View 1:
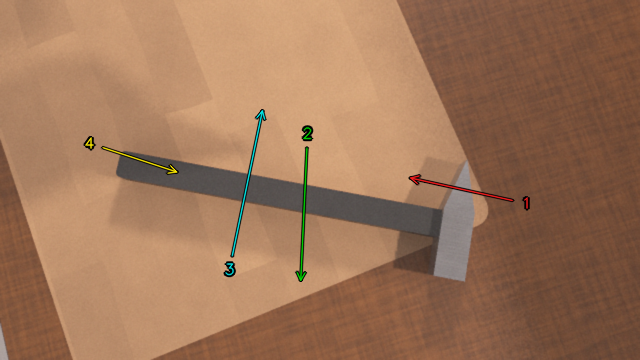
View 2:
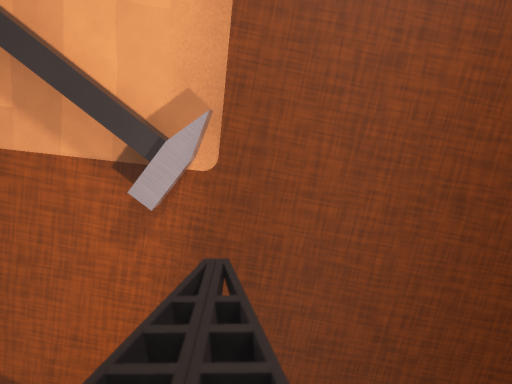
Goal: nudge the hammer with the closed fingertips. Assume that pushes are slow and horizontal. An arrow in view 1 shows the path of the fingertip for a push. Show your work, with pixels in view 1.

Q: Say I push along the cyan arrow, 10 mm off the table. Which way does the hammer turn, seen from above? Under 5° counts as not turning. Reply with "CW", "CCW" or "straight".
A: Center of mass: (425, 224)
Path: (232, 256) to (262, 110)
Looking along the push, its line passes 126 mm left of the center of mass.
Pushing on the left turns it clockwise.
Answer: CW
